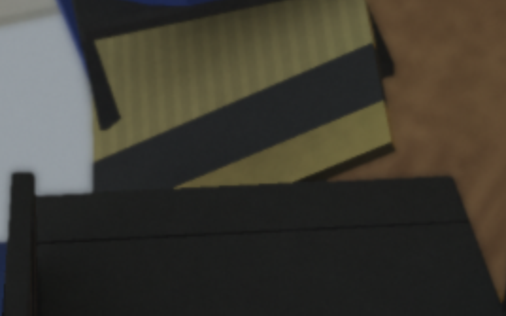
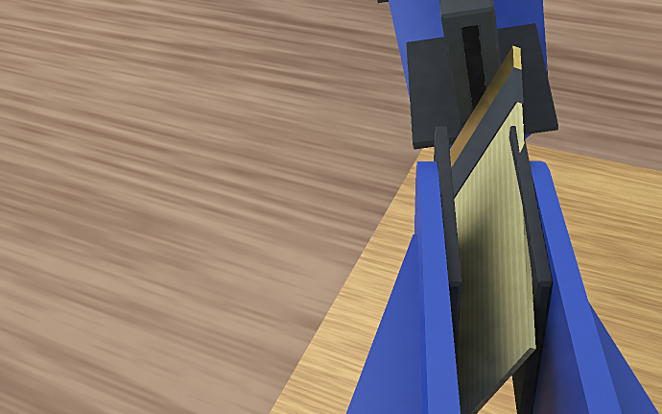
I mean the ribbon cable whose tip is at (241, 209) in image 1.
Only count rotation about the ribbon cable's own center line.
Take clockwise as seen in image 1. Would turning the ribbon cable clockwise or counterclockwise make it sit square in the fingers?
Clockwise

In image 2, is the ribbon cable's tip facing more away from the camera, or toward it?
Away
